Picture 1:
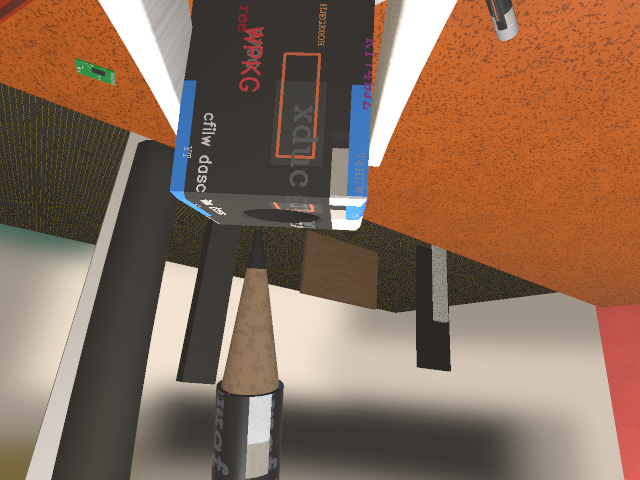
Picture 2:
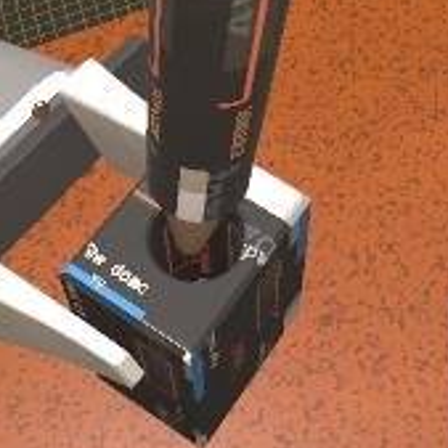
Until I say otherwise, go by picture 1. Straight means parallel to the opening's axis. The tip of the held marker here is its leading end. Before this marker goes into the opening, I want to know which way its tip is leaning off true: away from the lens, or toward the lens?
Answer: Toward the lens
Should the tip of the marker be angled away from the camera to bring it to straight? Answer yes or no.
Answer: yes
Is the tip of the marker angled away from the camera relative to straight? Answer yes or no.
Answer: no
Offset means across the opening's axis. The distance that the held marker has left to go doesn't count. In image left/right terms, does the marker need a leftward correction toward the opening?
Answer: No
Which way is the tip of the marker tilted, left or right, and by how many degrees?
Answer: Left, 1.6 degrees
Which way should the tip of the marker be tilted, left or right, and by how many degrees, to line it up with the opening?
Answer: Right, 1.6 degrees
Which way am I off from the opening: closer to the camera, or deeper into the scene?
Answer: Deeper into the scene.
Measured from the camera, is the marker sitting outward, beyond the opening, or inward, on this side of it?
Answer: Outward
